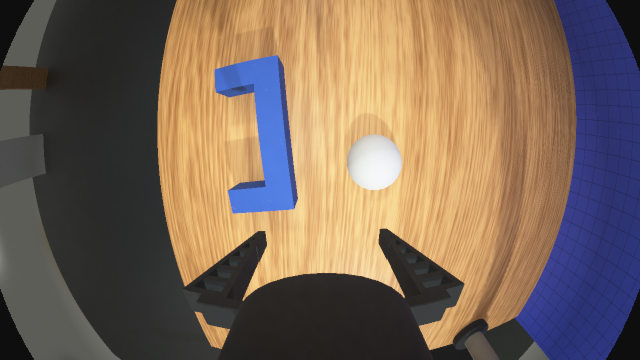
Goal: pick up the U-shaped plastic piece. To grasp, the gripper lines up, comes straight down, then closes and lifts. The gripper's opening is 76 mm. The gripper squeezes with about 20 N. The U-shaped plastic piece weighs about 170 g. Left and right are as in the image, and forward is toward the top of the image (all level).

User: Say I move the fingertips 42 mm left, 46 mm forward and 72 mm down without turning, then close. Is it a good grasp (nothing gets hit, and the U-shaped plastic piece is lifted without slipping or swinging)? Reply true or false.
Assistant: true

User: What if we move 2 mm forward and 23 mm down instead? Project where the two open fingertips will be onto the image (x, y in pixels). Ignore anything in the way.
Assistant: (273, 221) and (371, 219)

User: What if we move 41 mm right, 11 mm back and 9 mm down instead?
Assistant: (326, 246) and (423, 239)

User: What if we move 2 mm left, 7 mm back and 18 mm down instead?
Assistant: (270, 234) and (370, 233)

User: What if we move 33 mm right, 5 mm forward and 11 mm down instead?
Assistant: (314, 225) and (416, 220)
